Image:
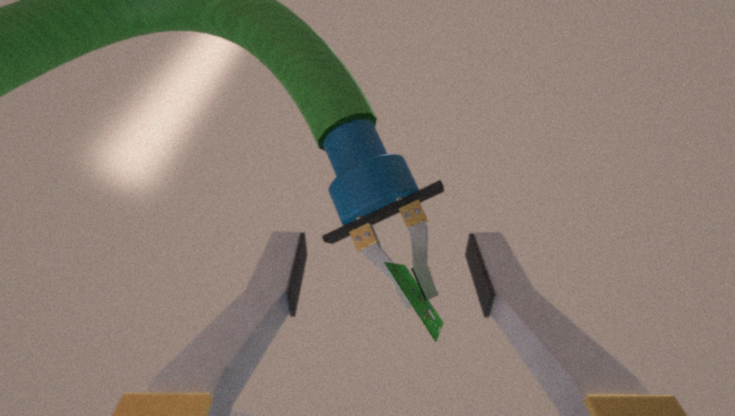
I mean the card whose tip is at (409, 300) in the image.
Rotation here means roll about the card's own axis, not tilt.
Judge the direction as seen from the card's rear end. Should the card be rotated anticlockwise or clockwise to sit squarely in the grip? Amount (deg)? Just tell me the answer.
10° anticlockwise
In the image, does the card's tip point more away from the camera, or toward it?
toward
